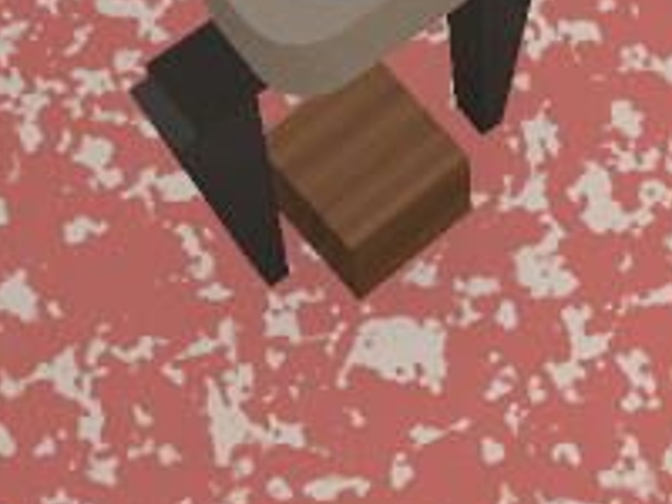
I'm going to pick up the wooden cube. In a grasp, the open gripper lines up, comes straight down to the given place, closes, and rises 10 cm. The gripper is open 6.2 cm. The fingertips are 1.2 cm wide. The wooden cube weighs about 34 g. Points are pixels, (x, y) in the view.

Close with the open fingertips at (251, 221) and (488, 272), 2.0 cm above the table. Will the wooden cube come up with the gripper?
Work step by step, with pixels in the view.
Way in: clear.
The fingers overlap it by 1.9 cm from their tips.
They meet a corner or a slope.
That's too steep for friction to hold.
Answer: No
